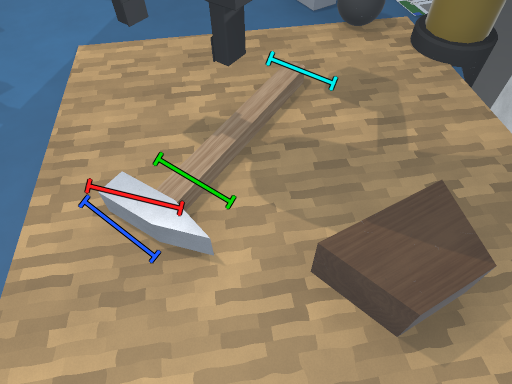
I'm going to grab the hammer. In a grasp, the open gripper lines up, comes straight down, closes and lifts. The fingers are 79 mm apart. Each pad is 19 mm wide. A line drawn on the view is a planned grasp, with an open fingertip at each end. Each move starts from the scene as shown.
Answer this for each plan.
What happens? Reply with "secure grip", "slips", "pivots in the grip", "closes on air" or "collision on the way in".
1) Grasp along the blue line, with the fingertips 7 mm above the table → slips
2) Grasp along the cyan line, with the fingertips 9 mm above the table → pivots in the grip
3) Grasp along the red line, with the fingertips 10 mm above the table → collision on the way in
